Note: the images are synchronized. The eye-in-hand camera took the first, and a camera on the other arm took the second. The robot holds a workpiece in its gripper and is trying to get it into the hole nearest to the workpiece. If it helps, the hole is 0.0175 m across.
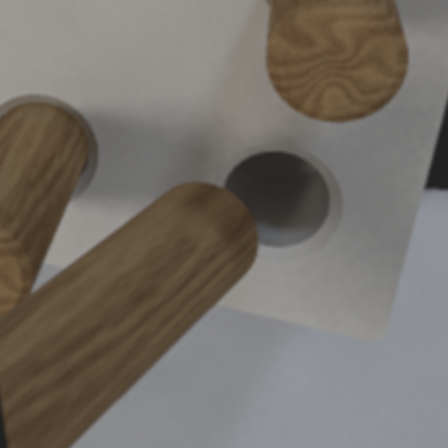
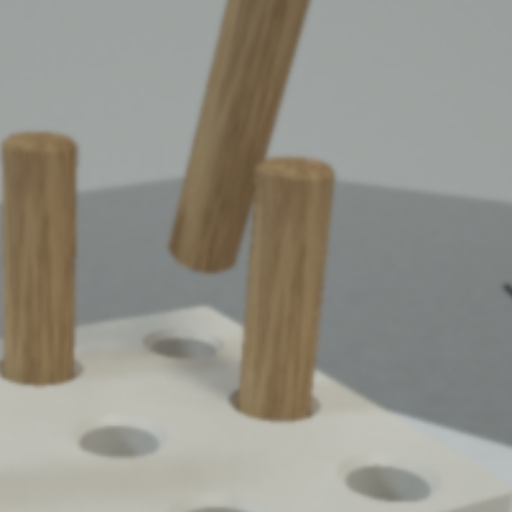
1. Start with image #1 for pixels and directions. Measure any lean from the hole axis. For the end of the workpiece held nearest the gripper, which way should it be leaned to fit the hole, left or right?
right

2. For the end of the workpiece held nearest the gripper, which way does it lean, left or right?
left

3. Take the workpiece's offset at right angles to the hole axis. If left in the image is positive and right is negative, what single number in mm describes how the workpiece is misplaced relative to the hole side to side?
+10.0 mm

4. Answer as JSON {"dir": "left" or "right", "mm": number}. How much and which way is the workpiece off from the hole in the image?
{"dir": "left", "mm": 10.0}

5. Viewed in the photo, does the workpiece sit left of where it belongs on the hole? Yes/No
Yes

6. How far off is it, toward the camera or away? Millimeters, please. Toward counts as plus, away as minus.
+3.9 mm

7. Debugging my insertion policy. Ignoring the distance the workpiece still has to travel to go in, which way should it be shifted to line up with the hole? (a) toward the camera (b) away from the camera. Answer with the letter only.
b

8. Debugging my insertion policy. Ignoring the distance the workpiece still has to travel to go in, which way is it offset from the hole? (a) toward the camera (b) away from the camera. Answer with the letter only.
a
